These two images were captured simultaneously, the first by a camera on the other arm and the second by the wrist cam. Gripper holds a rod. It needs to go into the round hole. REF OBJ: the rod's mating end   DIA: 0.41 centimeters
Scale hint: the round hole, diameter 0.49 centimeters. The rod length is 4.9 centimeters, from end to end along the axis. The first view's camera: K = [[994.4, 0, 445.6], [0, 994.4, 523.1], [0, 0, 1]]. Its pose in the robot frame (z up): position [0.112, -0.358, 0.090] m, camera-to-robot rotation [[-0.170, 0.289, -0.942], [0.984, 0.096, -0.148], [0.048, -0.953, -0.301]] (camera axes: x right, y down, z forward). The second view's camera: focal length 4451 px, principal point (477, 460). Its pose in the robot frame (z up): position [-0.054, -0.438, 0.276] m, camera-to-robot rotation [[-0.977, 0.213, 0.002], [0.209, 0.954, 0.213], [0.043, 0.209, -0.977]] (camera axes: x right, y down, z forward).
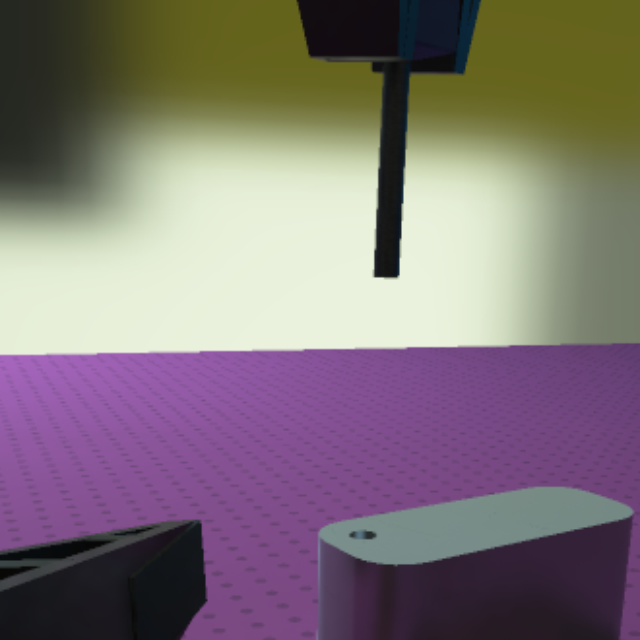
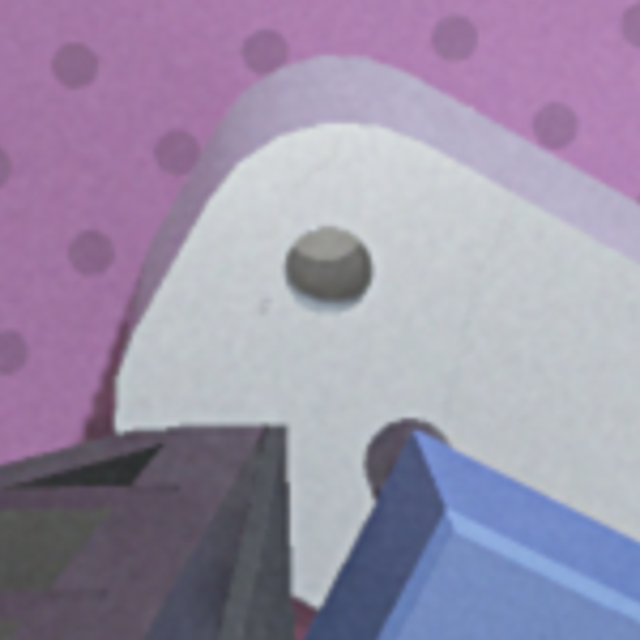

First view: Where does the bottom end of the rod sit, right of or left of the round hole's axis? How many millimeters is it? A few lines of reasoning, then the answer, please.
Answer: Tip at (386, 277), round hole at (363, 535)
Gap along the axis ≈ 43.5 mm
Pushed straight in, it lands at (378, 531)
Its miss has a component of 15.5 px right
Scale that way ≈ 5.73 px/mm
Offset = 15.5 / 5.73 = 2.7 mm
So: Right, 2.7 mm
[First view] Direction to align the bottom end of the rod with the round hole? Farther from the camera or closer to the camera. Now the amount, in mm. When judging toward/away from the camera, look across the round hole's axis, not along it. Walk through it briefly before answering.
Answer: Tip at (386, 277), round hole at (363, 535)
Gap along the axis ≈ 43.5 mm
Pushed straight in, it lands at (378, 531)
Its miss has a component of 4.0 px farther from the camera
Scale that way ≈ 1.79 px/mm
Offset = 4.0 / 1.79 = 2.2 mm
So: Closer, 2.2 mm
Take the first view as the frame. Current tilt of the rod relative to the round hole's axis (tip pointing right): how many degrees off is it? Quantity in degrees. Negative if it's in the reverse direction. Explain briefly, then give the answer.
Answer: Tip at (386, 277)
30 mm back along its center line: (396, 79)
If it were straight, that would be at (391, 77)
The difference has a component of 4.5 px right
At about 6.48 px/mm, that's 4.5 / 6.48 = 0.7 mm
Its tail end leans asin(0.7 / 30) = 1° that way, so its tip points left
So: -1
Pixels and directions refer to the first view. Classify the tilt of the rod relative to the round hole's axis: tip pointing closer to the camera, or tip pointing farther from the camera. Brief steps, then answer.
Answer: If it were straight, the rod would be seen about 86° from end-on
It's seen about 89° from end-on
Its tail end leans 89 - 86 = 3° farther from the camera, so its tip points closer to the camera
So: Closer
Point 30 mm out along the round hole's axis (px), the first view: (367, 362)
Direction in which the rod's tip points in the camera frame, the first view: [-0.07, 0.97, 0.25]
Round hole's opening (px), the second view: (328, 270)
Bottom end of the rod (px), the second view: (409, 463)
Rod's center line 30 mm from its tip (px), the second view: (473, 624)
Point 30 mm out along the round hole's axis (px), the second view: (334, 374)
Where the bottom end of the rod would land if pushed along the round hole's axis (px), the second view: (386, 296)
